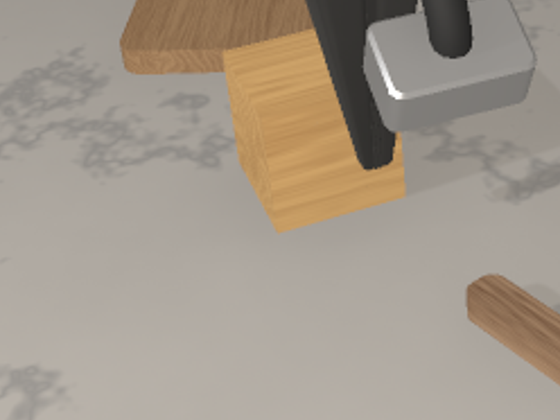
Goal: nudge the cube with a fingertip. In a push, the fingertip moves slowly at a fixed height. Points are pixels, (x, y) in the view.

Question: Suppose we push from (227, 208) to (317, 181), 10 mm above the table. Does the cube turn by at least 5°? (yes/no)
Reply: yes

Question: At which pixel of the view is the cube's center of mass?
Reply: (314, 124)

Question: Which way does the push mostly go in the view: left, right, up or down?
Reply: right
